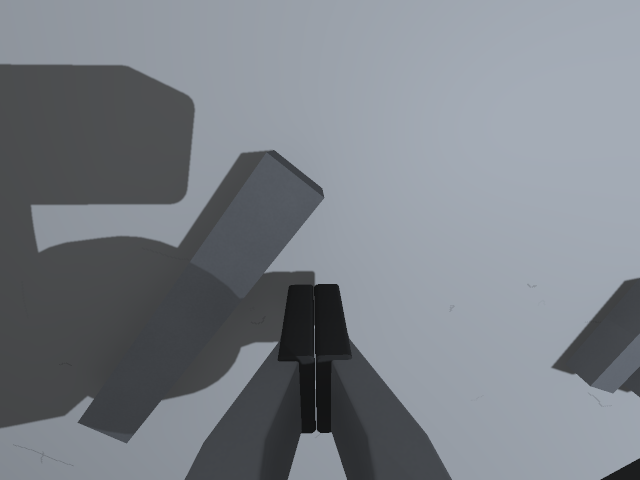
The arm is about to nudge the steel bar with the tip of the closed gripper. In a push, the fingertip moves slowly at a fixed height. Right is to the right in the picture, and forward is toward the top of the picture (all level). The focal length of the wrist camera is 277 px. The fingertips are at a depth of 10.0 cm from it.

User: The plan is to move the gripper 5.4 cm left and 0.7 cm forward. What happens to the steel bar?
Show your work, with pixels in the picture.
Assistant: The push goes from [314, 314] to [159, 300].
In the picture, it goes mostly left.
The center of mass is at [192, 312]. Projected to the push's height, it's at [187, 319].
The push's line passes above the center of mass.
Pushing left, above the center of mass, turns it counterclockwise.
Answer: It slides, and turns counterclockwise by about 30° (seen from above).

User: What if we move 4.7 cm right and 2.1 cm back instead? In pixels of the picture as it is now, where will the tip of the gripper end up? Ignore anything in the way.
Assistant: [434, 358]
